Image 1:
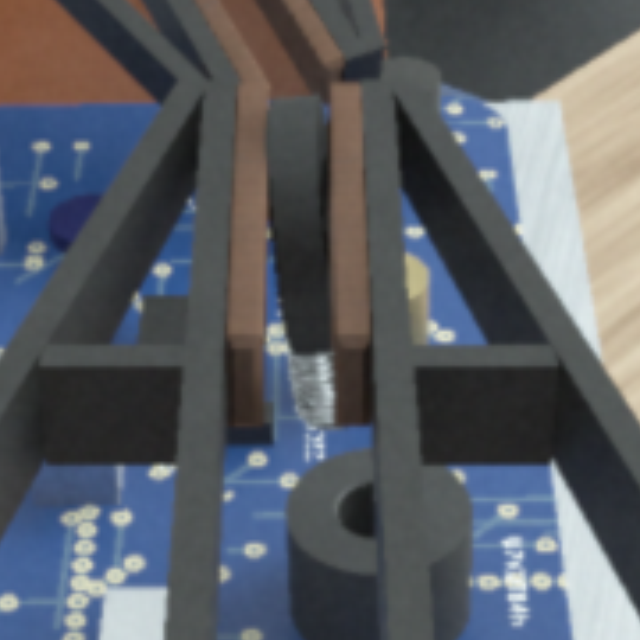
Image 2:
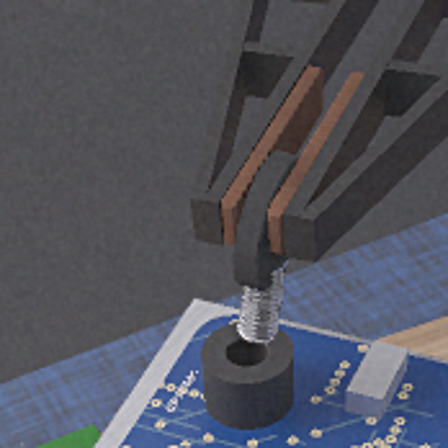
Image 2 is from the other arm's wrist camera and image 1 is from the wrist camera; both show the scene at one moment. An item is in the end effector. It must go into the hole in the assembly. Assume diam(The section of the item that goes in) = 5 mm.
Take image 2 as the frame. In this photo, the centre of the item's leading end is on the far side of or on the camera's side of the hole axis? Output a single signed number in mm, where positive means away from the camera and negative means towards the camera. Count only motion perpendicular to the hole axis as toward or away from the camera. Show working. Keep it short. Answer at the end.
Image 2: lower end at [257, 332], hole at [247, 351]
Image 1: lower end at [333, 404], hole at [378, 509]
Let g be the gap along the axis, d the offset away from image 2's camera, and s the offset to the right in image 2
s ≈ 1.4 mm
In image 2 it looks 2.3 mm out along the axis: 0.75 g + 0.66 d = 2.3
In image 1 it looks 6.7 mm out along the axis: 0.75 g - 0.61 d - 0.28 s = 6.7
Solving: g = 6.4 mm, d = -3.8 mm
Answer: -3.8
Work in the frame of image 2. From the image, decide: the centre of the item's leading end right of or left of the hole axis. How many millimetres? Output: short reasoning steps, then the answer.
Lower end at [257, 332], hole at [247, 351]
Gap along the axis ≈ 6.4 mm
Pushed straight in, it lands at [258, 370]
Its miss has a component of 10.5 px right
Scale that way ≈ 7.68 px/mm
Offset = 10.5 / 7.68 = 1.4 mm
Answer: 1.4 mm right
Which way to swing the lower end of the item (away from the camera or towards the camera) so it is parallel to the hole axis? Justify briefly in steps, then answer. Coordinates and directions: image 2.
If it were straight, the item would be seen about 49° from end-on
It's seen about 54° from end-on
Its top leans 54 - 49 = 5° away from the camera, so its lower end points towards the camera
Answer: away
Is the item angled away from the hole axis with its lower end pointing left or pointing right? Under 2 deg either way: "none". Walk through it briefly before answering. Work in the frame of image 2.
Lower end at [257, 332]
20 mm back along its center line: [276, 188]
If it were straight, that would be at [253, 196]
The difference has a component of 22.5 px right
At about 8.81 px/mm, that's 22.5 / 8.81 = 2.6 mm
Its top leans asin(2.6 / 20) = 7° that way, so its lower end points left
Answer: left
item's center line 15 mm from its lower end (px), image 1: [306, 234]
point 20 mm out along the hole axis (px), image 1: [374, 260]
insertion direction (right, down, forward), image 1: [0.03, 0.85, 0.53]
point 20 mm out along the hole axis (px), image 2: [242, 224]
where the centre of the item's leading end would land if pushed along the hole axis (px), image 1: [335, 480]
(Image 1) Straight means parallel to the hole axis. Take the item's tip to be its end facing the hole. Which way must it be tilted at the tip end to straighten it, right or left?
left
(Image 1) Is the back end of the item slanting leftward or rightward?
It slants leftward.
